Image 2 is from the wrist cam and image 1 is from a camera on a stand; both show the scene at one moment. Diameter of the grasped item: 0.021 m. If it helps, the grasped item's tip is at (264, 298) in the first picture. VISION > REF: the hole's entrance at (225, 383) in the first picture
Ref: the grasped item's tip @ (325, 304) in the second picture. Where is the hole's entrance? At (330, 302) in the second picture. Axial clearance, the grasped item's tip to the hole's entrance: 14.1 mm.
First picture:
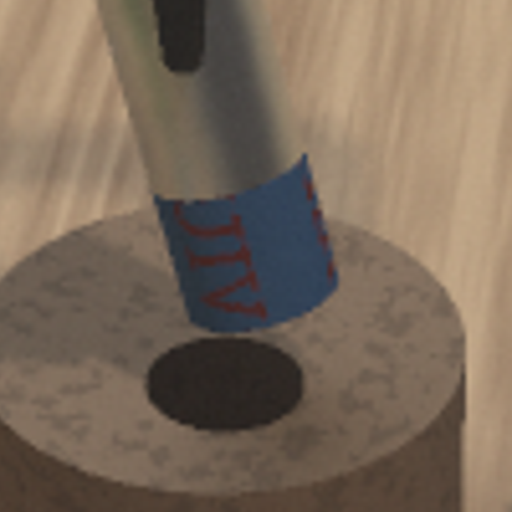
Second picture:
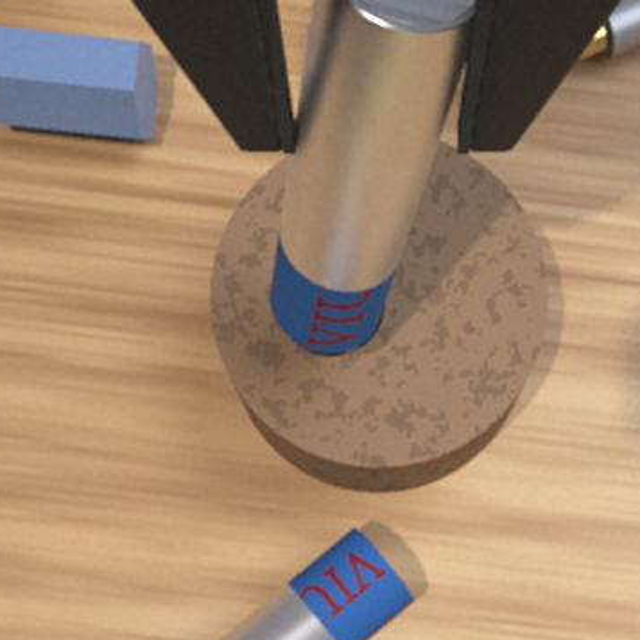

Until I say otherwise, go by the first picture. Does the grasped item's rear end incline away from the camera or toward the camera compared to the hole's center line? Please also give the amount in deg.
Away, 12°
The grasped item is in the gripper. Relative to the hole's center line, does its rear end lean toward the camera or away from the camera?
Away
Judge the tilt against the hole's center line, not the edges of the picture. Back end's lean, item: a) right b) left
b
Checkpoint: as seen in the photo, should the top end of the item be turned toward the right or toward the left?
right
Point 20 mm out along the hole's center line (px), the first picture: (221, 259)
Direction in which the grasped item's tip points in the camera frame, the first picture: [0.20, 0.79, 0.58]
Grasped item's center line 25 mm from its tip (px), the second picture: (347, 213)
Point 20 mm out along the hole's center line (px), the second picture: (325, 261)
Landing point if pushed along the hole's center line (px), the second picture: (329, 330)
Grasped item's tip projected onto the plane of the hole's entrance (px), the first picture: (266, 385)
